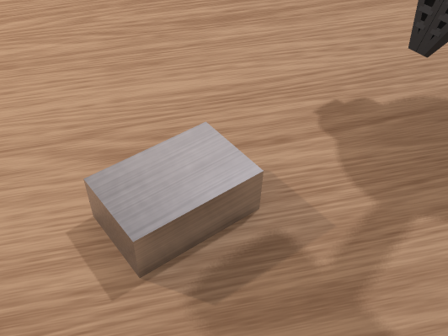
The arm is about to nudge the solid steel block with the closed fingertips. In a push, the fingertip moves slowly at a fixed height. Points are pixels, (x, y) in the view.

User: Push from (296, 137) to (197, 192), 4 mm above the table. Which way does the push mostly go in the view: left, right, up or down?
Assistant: left

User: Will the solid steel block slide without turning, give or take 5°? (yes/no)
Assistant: yes
